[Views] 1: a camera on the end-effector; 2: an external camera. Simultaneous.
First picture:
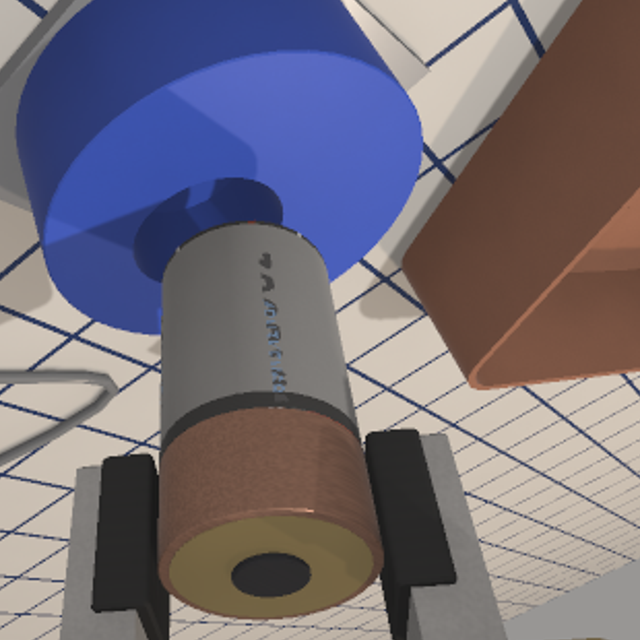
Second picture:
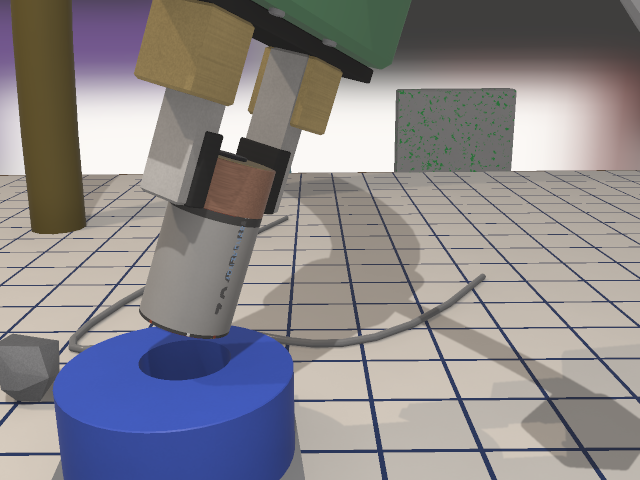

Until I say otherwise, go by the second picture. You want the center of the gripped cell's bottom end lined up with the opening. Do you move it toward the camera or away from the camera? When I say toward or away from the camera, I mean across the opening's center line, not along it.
away
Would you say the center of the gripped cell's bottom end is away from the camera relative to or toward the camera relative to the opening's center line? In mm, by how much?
toward, 3.8 mm
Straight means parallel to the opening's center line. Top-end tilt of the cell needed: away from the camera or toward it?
The top end needs tilting 3° toward the camera.
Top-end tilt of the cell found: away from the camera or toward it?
The top end is tilted 3° away from the camera.
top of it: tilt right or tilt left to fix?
left
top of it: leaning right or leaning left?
right
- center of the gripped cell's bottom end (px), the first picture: (244, 282)
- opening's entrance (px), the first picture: (209, 235)
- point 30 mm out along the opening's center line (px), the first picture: (256, 348)
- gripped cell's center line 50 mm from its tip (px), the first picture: (264, 504)
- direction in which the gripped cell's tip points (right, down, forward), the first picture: [-0.02, -0.68, 0.74]
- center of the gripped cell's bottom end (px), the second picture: (184, 320)
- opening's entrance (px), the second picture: (185, 358)
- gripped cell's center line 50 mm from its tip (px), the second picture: (222, 187)
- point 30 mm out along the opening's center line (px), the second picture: (180, 282)
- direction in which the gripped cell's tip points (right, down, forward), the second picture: [-0.29, 0.95, 0.14]
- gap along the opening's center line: 16.6 mm
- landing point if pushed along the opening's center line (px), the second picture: (187, 363)
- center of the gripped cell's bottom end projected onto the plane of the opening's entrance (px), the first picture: (218, 223)
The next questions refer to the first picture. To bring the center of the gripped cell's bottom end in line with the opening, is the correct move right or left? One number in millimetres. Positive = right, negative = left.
-2.9
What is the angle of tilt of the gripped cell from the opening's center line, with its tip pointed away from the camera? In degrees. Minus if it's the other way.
14
